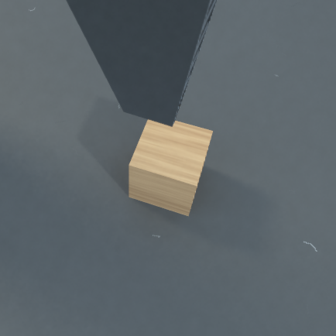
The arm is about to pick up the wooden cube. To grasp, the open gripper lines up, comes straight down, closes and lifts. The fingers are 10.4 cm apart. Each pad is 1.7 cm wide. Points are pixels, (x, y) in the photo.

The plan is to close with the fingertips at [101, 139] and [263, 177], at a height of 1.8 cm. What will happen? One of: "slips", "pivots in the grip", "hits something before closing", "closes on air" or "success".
success
